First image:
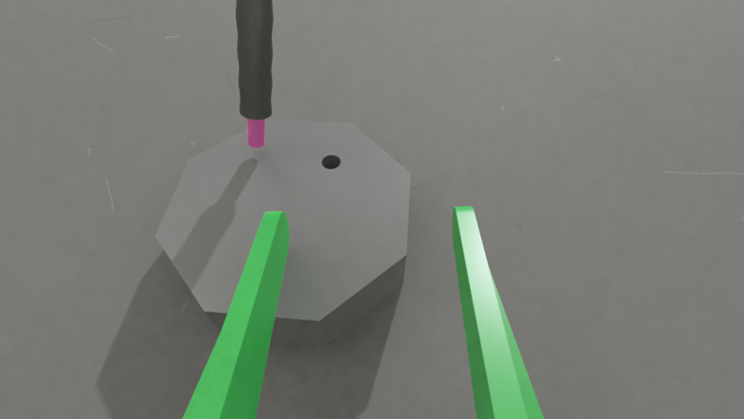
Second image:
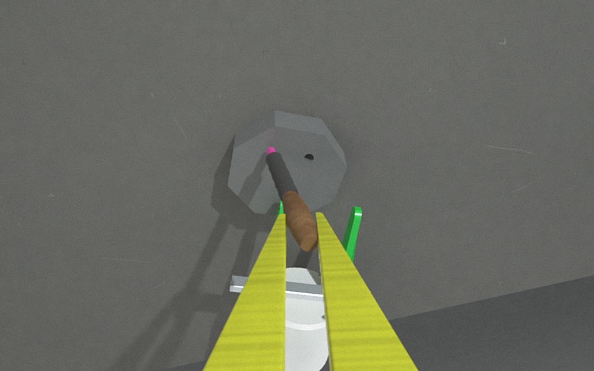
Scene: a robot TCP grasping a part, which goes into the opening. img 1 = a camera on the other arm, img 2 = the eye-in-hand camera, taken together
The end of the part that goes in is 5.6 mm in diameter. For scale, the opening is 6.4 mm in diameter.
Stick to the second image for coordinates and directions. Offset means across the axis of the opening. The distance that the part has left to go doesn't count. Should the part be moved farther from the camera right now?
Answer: Yes
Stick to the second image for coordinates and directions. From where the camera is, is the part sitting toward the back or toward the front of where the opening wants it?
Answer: front
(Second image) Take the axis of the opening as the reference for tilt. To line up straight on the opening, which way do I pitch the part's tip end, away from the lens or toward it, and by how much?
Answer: Toward the lens, 11°
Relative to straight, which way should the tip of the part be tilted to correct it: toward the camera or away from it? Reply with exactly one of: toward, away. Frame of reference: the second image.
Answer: toward
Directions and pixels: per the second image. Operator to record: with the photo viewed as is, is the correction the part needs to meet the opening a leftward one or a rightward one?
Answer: Rightward
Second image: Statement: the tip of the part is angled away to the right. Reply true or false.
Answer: false
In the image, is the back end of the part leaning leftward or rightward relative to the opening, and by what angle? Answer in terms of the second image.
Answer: Rightward, 11°
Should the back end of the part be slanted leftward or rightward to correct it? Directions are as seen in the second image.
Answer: It should be slanted leftward.
